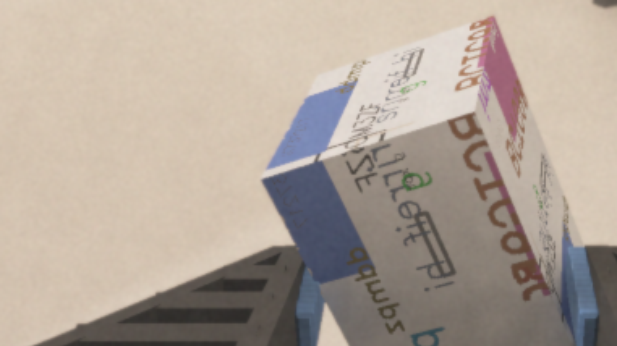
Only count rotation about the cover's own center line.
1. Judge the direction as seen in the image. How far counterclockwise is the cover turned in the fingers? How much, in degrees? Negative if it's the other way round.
21.8

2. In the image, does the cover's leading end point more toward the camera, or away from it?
Away
